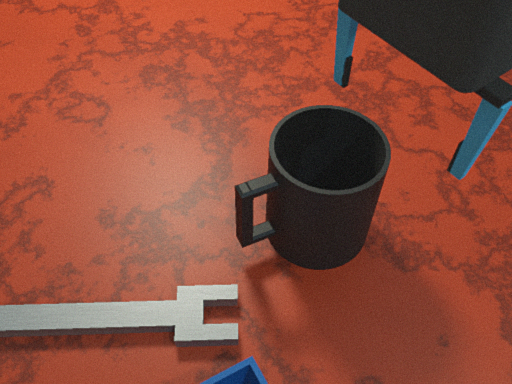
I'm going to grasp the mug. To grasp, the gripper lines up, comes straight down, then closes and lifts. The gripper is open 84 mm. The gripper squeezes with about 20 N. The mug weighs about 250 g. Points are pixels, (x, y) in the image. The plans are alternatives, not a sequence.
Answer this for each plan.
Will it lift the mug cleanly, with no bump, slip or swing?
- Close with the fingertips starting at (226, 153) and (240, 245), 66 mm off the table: No
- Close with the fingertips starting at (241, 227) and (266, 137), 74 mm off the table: No
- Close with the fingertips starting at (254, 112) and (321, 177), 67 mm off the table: Yes
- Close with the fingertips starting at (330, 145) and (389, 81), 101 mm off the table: No
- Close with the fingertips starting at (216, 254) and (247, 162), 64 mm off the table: No
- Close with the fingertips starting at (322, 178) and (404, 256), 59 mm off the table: Yes
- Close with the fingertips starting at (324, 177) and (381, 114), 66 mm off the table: Yes
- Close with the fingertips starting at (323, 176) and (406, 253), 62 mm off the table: Yes
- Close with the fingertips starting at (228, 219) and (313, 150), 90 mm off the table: Yes
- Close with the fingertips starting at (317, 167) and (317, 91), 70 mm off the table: Yes
